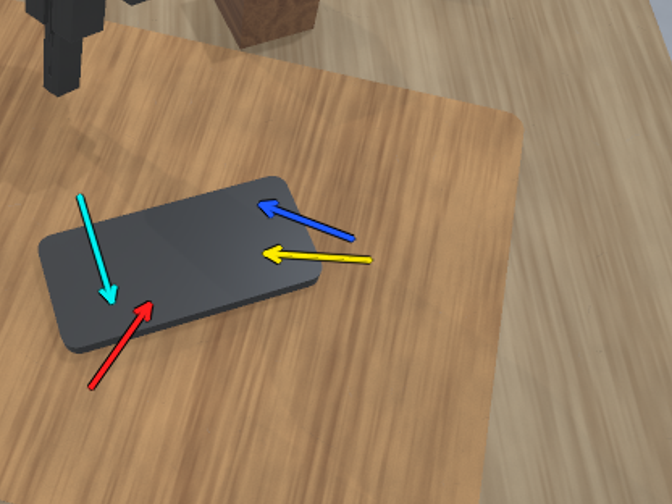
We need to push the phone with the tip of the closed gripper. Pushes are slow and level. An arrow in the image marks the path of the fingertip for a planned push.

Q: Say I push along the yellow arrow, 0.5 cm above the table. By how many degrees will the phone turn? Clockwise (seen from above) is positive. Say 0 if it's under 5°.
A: 0
